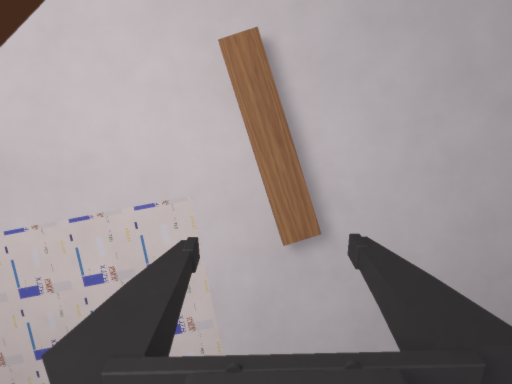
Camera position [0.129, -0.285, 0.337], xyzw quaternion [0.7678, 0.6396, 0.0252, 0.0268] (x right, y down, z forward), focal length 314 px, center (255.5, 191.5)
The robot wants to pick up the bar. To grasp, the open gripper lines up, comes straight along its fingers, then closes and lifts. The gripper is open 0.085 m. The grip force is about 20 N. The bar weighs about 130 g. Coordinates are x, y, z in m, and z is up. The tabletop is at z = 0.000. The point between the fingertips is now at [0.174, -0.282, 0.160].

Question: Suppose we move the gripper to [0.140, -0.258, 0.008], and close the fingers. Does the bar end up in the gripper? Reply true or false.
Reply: true

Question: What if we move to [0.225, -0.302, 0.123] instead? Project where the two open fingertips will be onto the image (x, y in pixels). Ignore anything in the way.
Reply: [195, 309] and [316, 306]

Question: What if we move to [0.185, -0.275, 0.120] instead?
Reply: [222, 246] and [343, 244]

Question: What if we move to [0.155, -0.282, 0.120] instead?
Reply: [204, 206] and [326, 204]

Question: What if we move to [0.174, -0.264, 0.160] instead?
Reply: [229, 242] and [378, 238]

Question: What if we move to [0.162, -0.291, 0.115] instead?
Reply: [195, 217] and [314, 214]

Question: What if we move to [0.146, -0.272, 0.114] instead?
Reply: [217, 190] and [336, 188]

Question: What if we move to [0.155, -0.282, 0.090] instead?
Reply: [210, 202] and [318, 200]
